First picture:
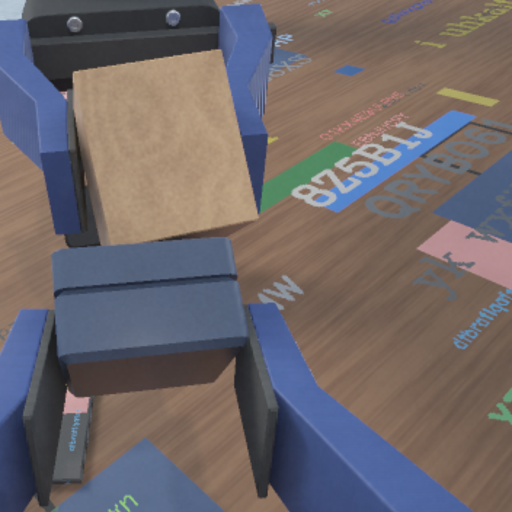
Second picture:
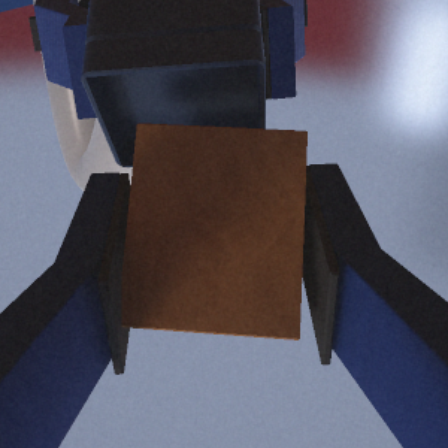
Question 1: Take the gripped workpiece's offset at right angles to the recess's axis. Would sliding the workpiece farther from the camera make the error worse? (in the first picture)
Yes

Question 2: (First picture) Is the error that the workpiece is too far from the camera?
Yes

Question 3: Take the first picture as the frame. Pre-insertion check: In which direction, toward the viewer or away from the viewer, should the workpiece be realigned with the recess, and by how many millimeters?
Toward the viewer, 1.8 mm

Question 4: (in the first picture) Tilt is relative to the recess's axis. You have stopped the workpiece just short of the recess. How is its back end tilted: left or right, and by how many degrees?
Left, 4.7°

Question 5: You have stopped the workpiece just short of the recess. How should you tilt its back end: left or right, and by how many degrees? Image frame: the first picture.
Right, 4.7°

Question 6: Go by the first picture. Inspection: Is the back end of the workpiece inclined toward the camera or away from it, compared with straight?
The back end is inclined 19.4° toward the camera.

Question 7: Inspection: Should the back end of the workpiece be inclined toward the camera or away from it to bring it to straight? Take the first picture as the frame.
The back end should be inclined 19.4° away from the camera.

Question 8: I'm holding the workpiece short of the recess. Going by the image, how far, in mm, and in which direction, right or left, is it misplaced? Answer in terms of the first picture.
9.7 mm, right

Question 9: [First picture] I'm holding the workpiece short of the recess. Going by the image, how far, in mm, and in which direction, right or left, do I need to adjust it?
9.7 mm, left
